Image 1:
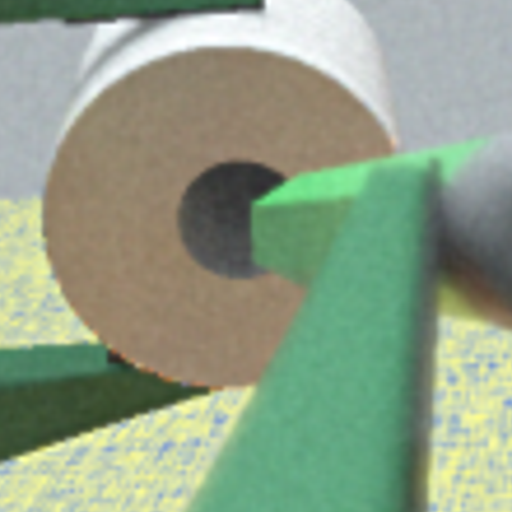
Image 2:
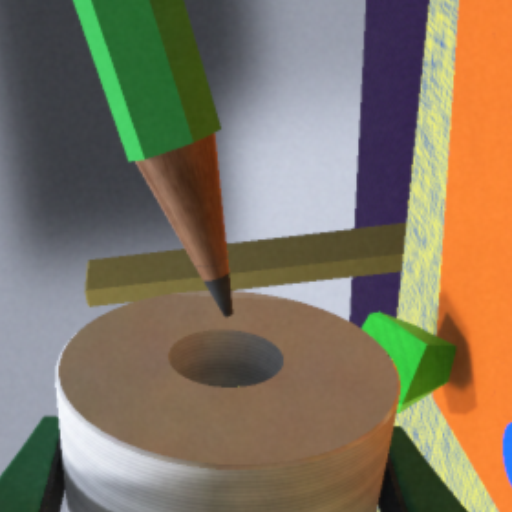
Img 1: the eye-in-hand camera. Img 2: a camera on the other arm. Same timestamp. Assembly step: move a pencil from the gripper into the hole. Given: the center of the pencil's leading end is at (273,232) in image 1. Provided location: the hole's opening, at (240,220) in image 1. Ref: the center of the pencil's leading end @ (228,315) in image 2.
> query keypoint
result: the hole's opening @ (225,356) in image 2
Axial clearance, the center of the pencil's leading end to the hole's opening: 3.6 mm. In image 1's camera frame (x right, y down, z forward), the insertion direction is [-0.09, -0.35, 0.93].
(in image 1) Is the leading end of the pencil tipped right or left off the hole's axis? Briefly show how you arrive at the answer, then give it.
Leading end at (273,232)
50 mm back along its center line: (357,232)
If it were straight, that would be at (273,456)
The difference has a component of 78.3 px right
At about 12.9 px/mm, that's 78.3 / 12.9 = 6.1 mm
Its tail end leans asin(6.1 / 50) = 7° that way, so its leading end points left
=> left

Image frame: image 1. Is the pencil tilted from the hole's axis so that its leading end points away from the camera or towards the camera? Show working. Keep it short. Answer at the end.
Leading end at (273,232)
50 mm back along its center line: (357,232)
If it were straight, that would be at (273,456)
The difference has a component of 207.5 px towards the camera
At about 11.79 px/mm, that's 207.5 / 11.79 = 17.6 mm
Its tail end leans asin(17.6 / 50) = 21° that way, so its leading end points away from the camera
=> away

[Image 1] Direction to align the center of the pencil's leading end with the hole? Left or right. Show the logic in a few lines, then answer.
Leading end at (273,232), hole at (240,220)
Gap along the axis ≈ 3.6 mm
Pushed straight in, it lands at (273,219)
Its miss has a component of 32.7 px right
Scale that way ≈ 9.73 px/mm
Offset = 32.7 / 9.73 = 3.4 mm
=> left
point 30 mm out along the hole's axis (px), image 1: (235,336)
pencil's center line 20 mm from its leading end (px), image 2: (172,140)
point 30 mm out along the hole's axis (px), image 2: (241,73)
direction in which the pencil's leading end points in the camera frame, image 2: [0.32, 0.86, 0.38]
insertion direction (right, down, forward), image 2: [0.00, 0.82, 0.57]
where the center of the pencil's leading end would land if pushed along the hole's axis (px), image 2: (227,342)

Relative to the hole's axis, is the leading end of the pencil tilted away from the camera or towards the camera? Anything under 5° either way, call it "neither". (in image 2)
towards

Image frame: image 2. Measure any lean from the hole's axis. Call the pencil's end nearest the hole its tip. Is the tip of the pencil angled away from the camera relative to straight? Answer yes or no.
no
